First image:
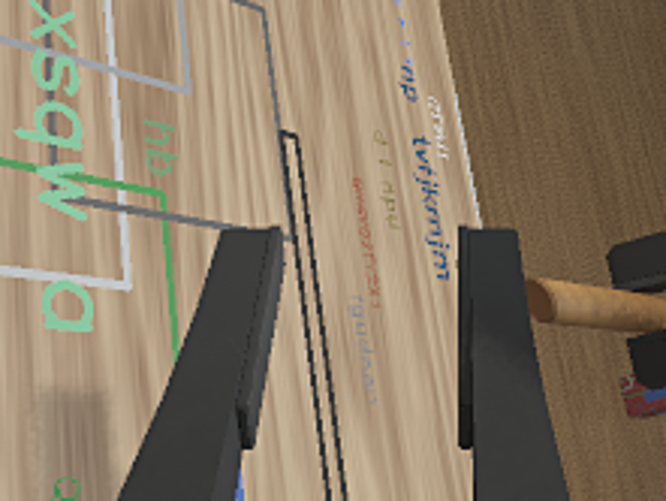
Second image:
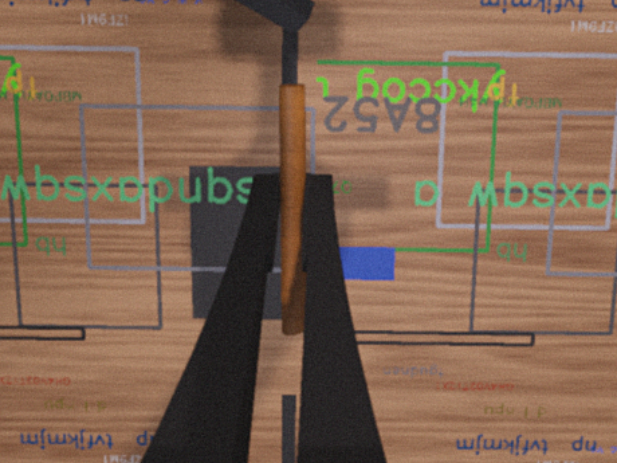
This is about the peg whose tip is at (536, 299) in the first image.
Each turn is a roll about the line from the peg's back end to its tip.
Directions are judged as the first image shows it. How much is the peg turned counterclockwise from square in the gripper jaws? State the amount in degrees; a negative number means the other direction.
29.1
